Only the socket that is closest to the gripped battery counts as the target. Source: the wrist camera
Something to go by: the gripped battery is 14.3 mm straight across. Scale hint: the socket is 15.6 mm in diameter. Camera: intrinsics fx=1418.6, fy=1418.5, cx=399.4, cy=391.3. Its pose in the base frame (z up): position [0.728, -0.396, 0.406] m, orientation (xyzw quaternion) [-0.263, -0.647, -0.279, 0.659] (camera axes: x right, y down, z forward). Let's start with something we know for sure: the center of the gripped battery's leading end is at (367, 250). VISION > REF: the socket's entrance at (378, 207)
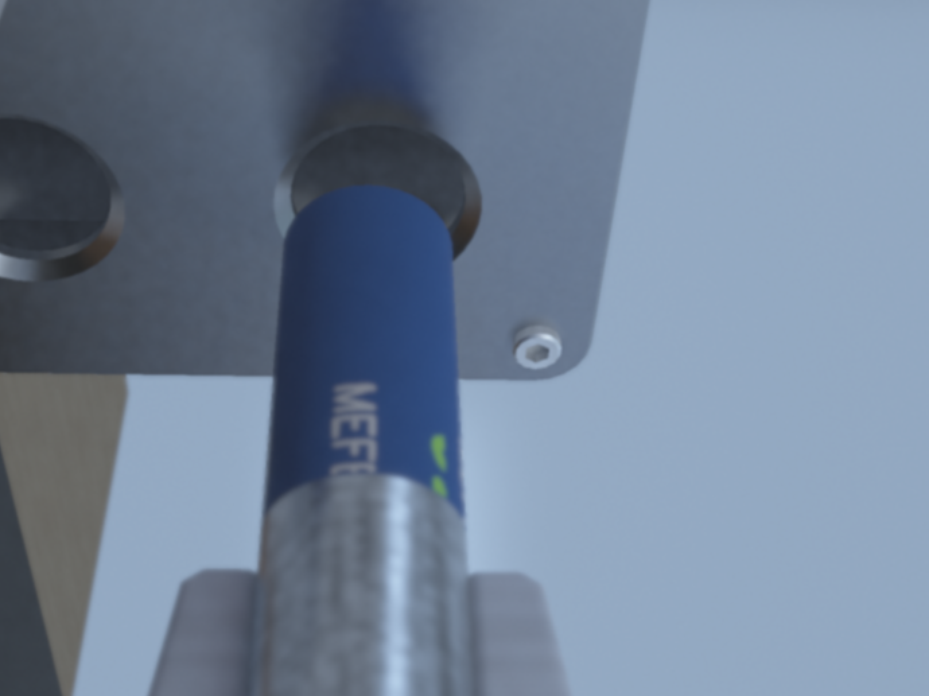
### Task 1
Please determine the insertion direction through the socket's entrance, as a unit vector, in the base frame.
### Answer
[-1.00, 0.00, 0.00]
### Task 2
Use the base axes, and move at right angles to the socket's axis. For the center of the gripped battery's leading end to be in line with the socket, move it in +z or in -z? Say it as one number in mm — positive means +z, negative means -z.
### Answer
0.9
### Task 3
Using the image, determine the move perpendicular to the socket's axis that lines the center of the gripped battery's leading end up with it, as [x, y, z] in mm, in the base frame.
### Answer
[0.0, 0.5, 0.9]
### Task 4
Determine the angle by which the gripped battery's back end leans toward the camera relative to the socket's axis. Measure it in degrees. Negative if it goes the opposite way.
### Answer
0.0
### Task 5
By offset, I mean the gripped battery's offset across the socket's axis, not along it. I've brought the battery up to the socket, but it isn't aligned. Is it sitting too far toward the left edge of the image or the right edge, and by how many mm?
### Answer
The left edge, 0.9 mm
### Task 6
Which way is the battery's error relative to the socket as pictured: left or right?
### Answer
Left
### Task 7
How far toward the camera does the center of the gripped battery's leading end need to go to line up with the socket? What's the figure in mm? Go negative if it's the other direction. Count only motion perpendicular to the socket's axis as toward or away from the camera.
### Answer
-0.5
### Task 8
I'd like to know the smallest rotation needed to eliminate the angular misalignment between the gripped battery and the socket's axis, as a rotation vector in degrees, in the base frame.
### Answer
[0, 0, 0]
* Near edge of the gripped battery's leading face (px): (368, 182)
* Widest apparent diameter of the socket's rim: 176 px
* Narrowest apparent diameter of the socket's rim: 140 px
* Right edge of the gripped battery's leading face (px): (451, 251)
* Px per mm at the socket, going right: 11.3
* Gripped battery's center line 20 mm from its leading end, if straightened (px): (365, 421)
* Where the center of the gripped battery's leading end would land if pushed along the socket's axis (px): (368, 203)
